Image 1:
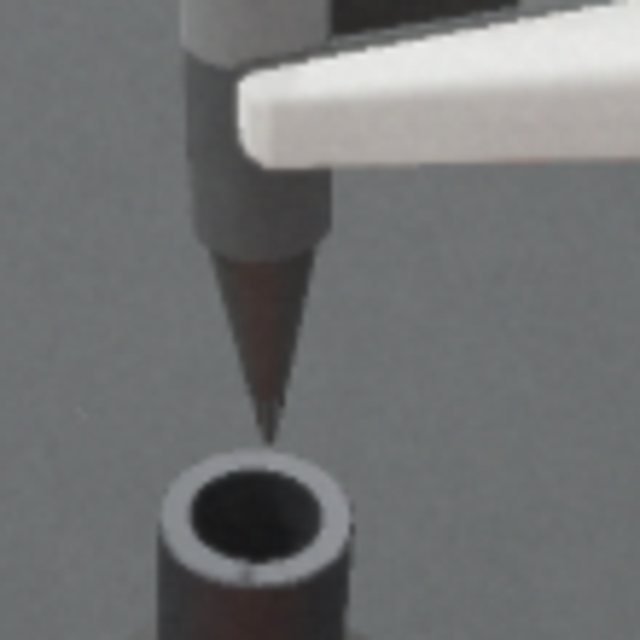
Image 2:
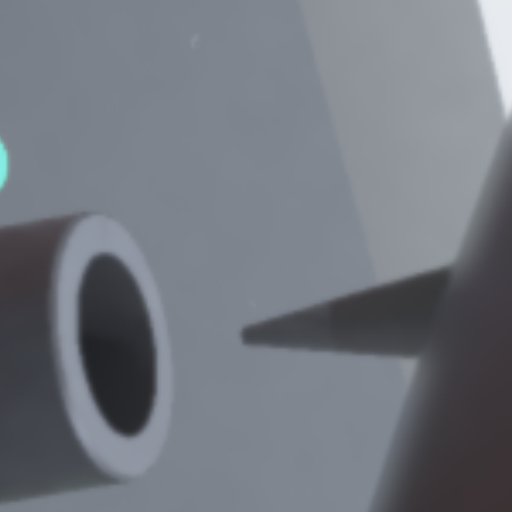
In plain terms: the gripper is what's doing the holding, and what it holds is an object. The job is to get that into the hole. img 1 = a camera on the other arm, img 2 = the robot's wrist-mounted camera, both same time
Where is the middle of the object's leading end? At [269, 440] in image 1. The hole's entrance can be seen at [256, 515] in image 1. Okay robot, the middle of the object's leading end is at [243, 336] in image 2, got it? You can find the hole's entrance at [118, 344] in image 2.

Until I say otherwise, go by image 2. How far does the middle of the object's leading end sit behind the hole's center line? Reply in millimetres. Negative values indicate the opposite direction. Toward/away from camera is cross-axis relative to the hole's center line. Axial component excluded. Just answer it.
-1.1

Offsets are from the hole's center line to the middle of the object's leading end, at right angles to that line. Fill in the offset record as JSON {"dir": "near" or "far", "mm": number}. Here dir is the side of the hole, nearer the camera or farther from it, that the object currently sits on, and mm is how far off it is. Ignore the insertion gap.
{"dir": "near", "mm": 1.1}

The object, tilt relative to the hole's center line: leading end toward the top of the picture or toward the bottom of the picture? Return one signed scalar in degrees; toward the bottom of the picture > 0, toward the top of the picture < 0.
-3.6

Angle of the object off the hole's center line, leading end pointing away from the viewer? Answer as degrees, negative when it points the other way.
-3.7

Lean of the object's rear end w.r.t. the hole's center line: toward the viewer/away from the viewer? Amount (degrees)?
Away, 3.7°
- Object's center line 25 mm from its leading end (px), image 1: [263, 257]
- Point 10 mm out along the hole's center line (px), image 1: [259, 450]
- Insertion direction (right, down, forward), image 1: [-0.01, 0.66, 0.75]
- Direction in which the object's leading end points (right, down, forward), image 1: [0.05, 0.70, 0.71]
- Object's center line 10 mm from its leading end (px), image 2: [368, 322]
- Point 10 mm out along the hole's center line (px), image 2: [239, 323]
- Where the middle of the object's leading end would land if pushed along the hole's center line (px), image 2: [115, 358]
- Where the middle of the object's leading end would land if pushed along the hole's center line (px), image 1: [265, 509]
